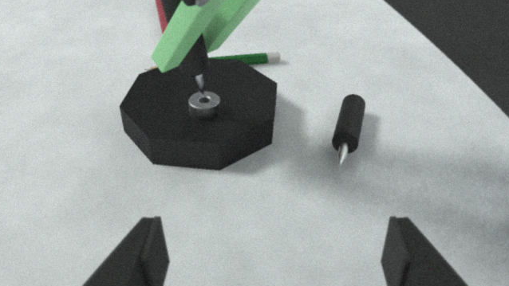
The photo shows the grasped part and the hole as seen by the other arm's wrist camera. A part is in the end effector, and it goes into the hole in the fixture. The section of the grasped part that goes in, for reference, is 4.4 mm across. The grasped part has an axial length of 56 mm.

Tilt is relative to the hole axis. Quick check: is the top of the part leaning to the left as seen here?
Yes.

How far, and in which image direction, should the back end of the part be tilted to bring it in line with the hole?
10° to the right

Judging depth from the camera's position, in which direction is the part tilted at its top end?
Toward the camera's position

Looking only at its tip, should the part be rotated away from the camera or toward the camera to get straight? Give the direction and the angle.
Toward the camera, 4°

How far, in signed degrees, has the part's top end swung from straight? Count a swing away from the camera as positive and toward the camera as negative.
-4°

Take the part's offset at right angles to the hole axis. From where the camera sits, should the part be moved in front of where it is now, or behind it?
behind
